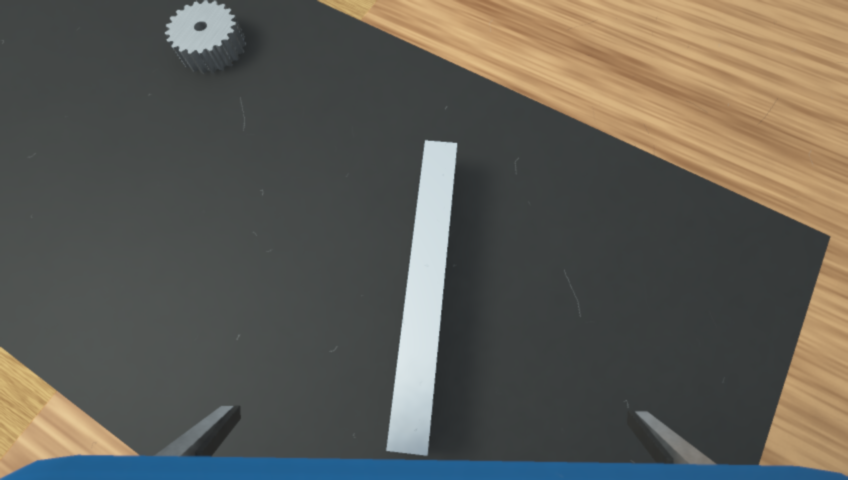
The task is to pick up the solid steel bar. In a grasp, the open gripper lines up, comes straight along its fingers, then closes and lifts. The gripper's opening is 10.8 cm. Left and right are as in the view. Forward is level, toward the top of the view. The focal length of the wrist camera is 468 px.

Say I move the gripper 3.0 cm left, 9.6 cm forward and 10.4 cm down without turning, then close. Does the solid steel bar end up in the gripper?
No.
